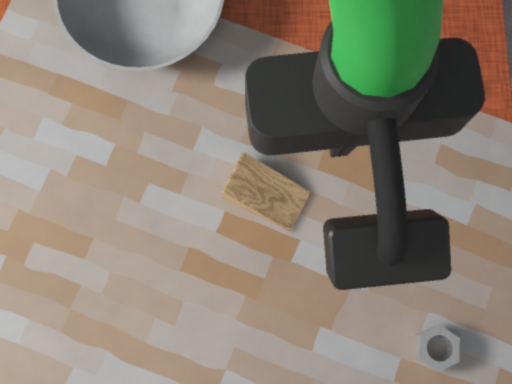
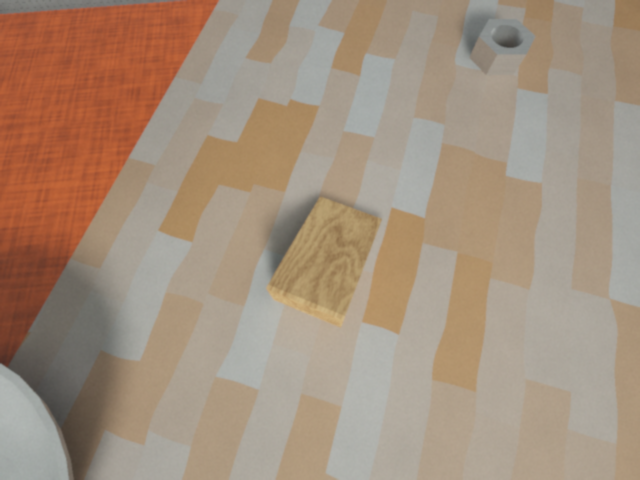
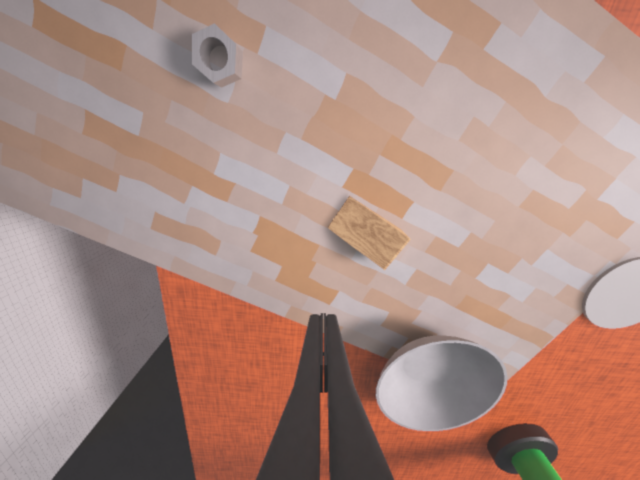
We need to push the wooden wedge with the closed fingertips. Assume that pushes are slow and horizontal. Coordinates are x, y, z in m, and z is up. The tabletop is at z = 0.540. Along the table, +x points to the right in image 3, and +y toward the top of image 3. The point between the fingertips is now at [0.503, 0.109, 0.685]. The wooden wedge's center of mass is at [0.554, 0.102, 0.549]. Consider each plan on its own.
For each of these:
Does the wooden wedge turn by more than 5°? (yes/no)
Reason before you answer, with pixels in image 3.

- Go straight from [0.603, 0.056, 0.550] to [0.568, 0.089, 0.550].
Center of mass: [373, 235]
Path: [415, 276] to [385, 247]
The line of the push goes through the center of mass.
That leaves almost no lever to turn it.
Answer: no

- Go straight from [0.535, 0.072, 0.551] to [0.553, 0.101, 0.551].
Center of mass: [373, 235]
Path: [352, 263] to [372, 237]
Looking along the push, its line passes 0.001 m left of the center of mass.
That leaves almost no lever to turn it.
Answer: no

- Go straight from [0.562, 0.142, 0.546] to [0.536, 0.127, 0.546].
Center of mass: [373, 235]
Path: [384, 194] to [355, 211]
Looking along the push, its line passes 0.031 m right of the center of mass.
Pushing on the right turns it counterclockwise.
Answer: yes

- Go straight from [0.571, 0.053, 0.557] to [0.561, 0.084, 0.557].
Center of mass: [373, 235]
Path: [387, 282] to [380, 255]
Looking along the push, its line passes 0.001 m right of the center of mass.
That leaves almost no lever to turn it.
Answer: no

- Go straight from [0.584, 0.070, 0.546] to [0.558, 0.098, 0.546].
Center of mass: [373, 235]
Path: [398, 263] to [376, 238]
The line of the push goes through the center of mass.
That leaves almost no lever to turn it.
Answer: no
